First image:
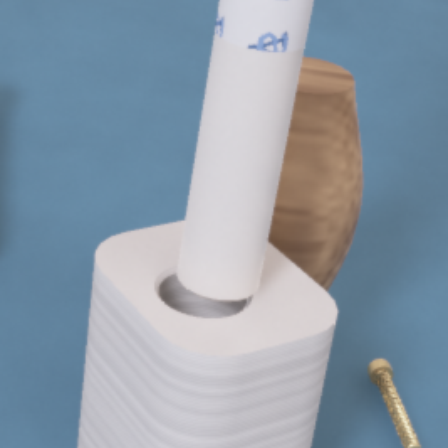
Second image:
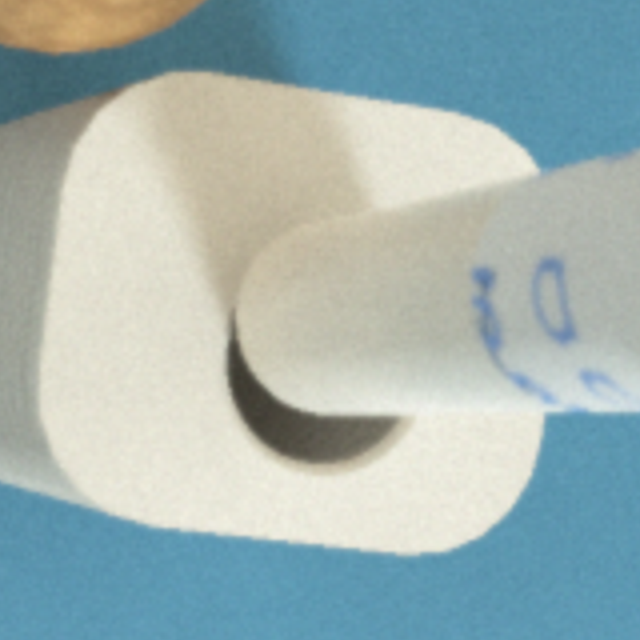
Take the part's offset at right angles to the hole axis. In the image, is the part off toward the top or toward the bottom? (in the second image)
Top
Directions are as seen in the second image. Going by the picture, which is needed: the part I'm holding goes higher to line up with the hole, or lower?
lower
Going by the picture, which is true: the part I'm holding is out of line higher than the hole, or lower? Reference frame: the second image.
higher
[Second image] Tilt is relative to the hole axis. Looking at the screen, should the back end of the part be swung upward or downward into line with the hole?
downward
